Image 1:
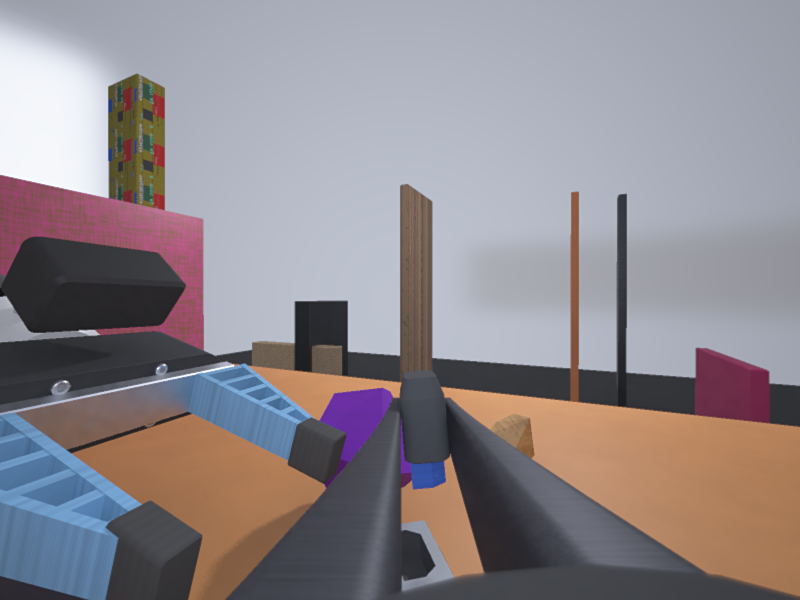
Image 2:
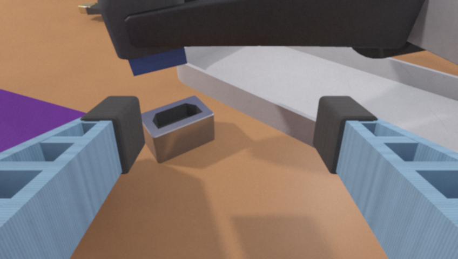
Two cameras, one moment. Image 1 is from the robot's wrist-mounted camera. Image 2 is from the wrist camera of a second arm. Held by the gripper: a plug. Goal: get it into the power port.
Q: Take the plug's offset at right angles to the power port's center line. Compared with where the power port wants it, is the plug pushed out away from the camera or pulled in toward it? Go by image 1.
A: Pushed out
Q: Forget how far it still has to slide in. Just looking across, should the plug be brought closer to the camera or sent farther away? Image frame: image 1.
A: closer
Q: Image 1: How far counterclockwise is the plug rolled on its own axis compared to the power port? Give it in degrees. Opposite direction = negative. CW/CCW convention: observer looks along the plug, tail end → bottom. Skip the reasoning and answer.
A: -14
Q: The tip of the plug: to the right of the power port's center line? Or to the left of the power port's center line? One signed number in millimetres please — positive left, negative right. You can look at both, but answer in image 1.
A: -5
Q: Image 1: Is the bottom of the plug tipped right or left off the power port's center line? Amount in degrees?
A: right, 5 deg
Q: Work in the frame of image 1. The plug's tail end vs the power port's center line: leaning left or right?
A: left
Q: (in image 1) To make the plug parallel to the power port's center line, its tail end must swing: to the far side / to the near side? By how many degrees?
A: near side, 5 deg
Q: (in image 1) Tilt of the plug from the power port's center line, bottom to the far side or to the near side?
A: near side
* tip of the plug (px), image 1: (427, 474)
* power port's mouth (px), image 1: (411, 551)
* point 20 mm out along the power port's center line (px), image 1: (411, 491)
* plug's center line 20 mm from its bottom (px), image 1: (422, 414)
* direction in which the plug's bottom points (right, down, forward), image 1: [0.08, 0.99, -0.09]
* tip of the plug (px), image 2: (159, 63)
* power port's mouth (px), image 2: (176, 114)
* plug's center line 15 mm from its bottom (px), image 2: (149, 30)
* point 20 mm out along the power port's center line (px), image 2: (170, 76)
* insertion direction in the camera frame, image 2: [-0.01, 0.76, 0.65]
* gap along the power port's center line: 24 mm
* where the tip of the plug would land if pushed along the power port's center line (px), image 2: (166, 108)
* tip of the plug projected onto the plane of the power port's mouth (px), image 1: (427, 544)
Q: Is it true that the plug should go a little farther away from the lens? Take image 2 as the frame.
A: No
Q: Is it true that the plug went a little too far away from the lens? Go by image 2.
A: Yes
